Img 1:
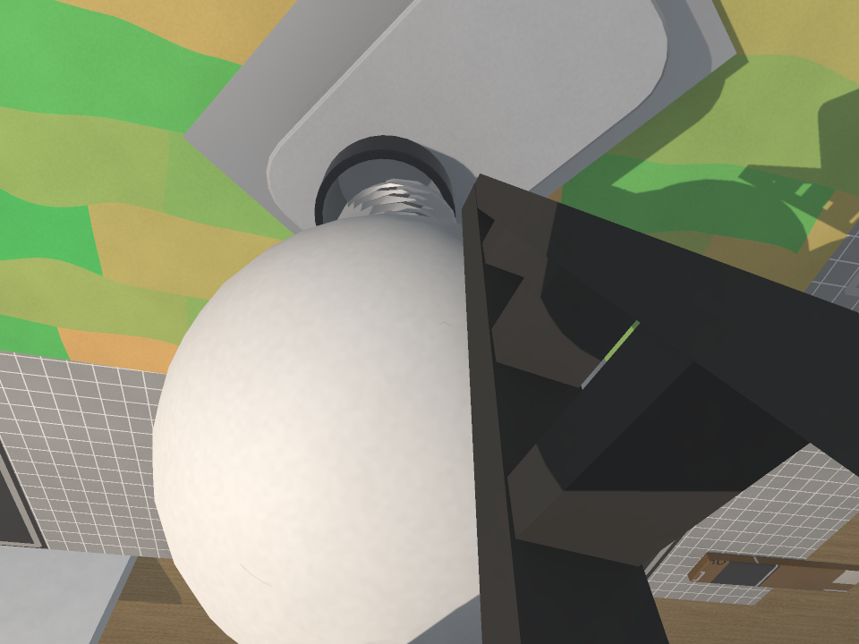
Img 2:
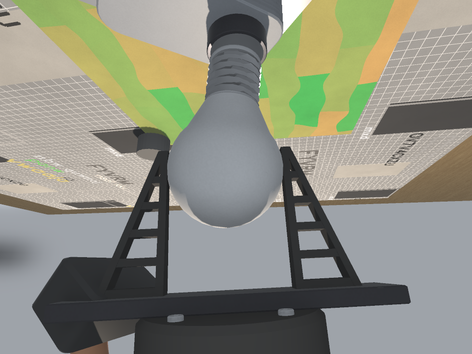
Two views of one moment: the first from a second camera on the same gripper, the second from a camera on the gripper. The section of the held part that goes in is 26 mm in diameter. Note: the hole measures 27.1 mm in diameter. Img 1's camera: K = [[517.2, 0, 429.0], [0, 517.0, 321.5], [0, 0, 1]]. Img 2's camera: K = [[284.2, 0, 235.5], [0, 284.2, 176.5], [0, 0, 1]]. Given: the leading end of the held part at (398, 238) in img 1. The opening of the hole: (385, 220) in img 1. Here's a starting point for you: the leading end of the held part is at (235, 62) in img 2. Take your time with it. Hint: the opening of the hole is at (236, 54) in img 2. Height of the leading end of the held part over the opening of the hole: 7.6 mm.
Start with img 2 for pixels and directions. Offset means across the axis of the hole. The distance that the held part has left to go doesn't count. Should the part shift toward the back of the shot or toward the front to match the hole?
Toward the back

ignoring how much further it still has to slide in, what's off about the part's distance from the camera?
it's too close

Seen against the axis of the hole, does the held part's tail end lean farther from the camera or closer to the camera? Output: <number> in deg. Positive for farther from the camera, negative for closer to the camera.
0

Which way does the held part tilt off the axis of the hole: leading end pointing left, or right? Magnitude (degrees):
4° right
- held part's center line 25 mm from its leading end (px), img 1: (397, 298)
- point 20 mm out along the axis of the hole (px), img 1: (379, 266)
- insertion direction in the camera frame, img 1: [-0.02, -0.59, 0.81]
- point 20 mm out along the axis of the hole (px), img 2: (236, 87)
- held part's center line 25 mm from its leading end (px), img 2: (231, 107)
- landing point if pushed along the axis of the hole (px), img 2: (235, 50)
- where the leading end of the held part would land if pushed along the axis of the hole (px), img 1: (399, 222)

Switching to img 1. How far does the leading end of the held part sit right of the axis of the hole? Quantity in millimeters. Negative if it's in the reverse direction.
3.1

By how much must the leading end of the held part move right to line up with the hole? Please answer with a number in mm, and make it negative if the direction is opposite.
-3.1

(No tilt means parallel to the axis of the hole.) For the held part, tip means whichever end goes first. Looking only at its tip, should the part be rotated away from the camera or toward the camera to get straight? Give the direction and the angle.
Toward the camera, 4°

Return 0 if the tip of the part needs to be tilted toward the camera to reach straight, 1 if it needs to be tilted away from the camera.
0
